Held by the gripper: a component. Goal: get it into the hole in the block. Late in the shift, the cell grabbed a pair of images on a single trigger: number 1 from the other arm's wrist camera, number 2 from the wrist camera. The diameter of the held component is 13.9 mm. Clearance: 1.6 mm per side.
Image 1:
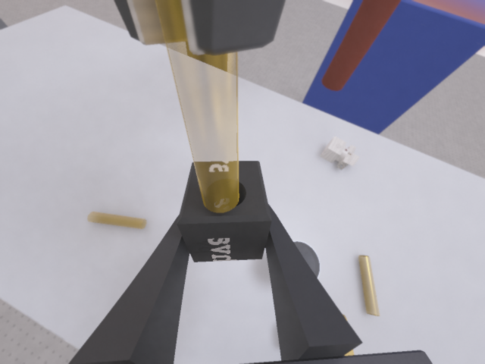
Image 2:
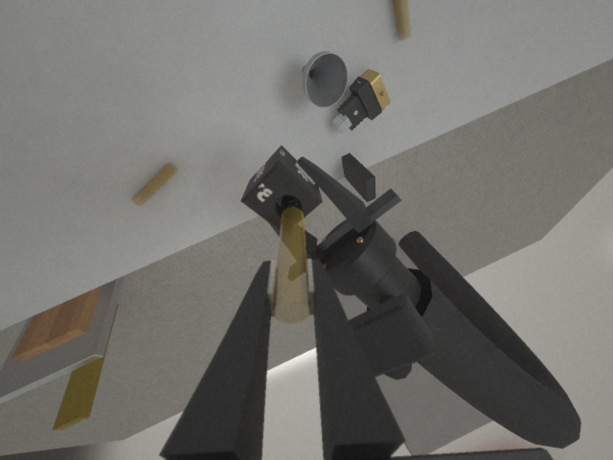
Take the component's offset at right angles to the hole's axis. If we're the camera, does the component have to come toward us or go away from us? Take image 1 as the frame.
away from us
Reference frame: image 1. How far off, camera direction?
5.3 mm too close to the camera.
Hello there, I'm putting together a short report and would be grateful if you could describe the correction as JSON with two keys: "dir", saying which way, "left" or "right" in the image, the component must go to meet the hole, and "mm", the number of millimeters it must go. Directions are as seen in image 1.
{"dir": "right", "mm": 2.2}
